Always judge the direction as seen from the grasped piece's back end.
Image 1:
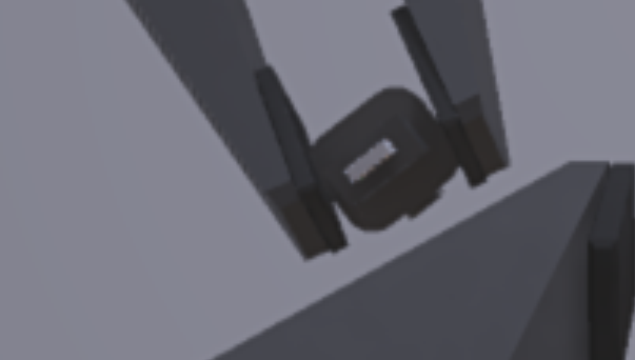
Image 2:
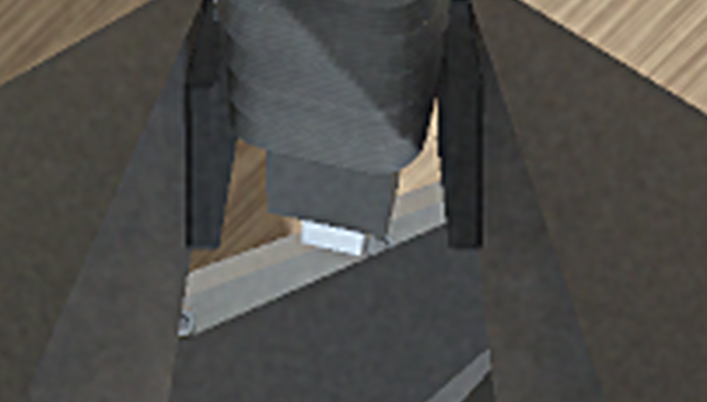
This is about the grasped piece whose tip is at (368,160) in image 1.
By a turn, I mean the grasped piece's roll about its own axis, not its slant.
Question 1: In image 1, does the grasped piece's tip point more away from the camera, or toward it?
Toward
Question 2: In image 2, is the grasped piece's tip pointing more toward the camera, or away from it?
Away
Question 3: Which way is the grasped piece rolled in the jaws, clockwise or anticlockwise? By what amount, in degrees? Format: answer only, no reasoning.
Clockwise, 13 degrees
